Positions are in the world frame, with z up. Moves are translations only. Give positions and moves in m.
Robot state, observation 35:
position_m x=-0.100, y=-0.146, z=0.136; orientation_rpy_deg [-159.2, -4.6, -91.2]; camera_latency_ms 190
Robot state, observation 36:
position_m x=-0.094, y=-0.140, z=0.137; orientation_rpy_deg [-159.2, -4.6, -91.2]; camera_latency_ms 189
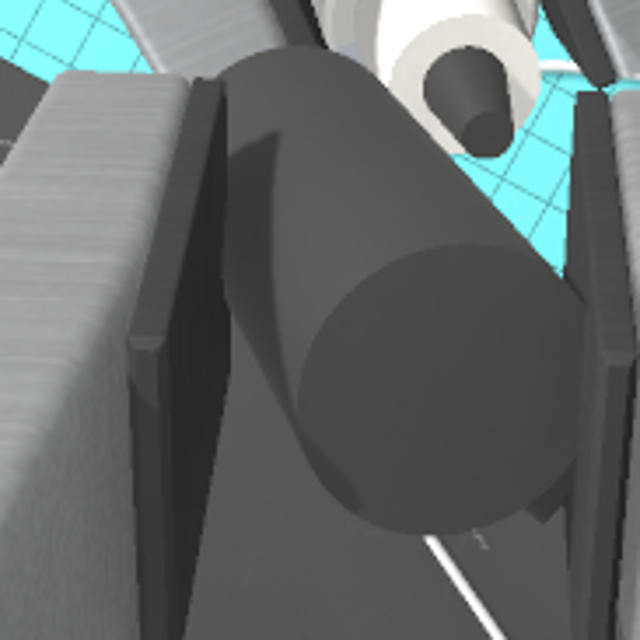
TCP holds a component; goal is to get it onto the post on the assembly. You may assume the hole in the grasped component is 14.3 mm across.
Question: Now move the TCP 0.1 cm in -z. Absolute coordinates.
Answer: x=-0.094, y=-0.140, z=0.136
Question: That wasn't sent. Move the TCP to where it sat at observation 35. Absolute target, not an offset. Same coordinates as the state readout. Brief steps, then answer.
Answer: Now at x=-0.094, y=-0.140, z=0.137
Move by x=-0.006, y=-0.006, z=-0.001
x: -0.094 - 0.006 = -0.100
y: -0.140 - 0.006 = -0.146
z: 0.137 - 0.001 = 0.136
=> x=-0.100, y=-0.146, z=0.136
